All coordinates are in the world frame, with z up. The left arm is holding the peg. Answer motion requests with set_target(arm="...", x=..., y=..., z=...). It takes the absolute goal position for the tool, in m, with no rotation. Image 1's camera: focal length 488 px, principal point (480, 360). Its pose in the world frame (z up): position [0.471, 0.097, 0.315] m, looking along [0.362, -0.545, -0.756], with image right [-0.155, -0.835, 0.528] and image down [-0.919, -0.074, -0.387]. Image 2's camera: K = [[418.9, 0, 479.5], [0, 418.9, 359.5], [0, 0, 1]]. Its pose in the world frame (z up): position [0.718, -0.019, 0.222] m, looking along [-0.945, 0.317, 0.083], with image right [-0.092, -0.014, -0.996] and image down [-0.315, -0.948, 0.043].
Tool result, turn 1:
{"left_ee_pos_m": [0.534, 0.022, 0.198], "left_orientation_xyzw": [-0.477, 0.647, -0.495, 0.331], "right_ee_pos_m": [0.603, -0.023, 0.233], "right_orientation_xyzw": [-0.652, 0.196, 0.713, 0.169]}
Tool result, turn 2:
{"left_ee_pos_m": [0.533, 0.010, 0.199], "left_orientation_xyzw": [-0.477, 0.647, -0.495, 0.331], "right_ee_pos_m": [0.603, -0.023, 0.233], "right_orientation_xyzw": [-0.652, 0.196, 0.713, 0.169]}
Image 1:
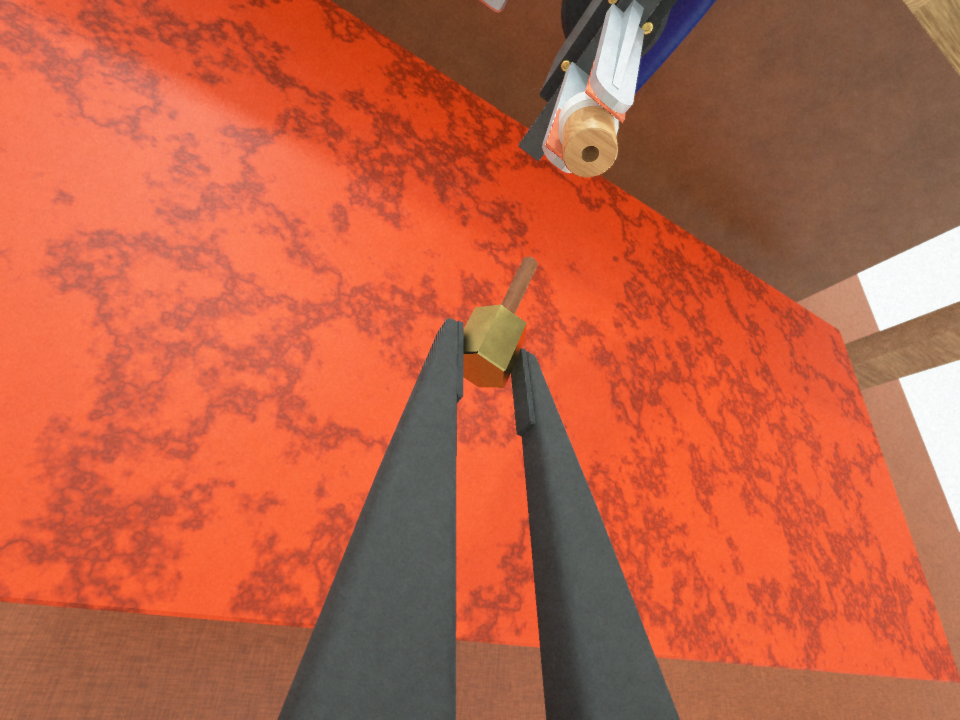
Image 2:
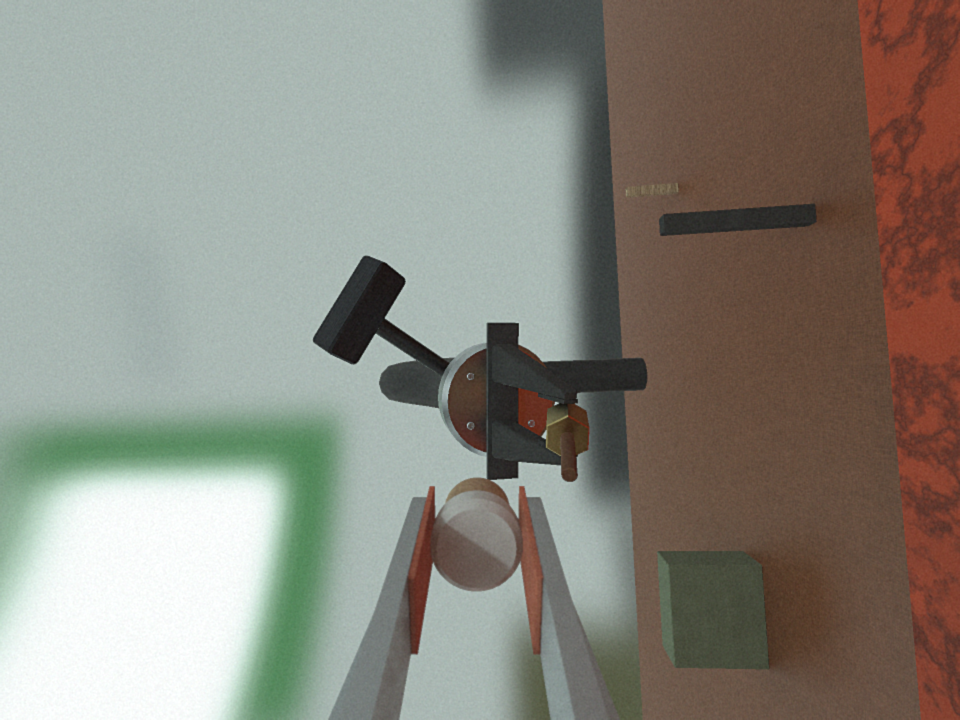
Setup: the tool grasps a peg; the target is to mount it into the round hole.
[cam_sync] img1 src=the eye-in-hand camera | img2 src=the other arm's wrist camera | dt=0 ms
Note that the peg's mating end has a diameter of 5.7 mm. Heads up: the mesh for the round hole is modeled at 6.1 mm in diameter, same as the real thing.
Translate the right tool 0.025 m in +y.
set_target(arm="right", x=0.603, y=0.002, z=0.233)

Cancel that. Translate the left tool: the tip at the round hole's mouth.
set_target(arm="left", x=0.560, y=0.000, z=0.229)

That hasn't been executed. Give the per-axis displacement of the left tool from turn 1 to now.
[-0.001, -0.012, 0.001]

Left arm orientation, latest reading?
[-0.477, 0.647, -0.495, 0.331]
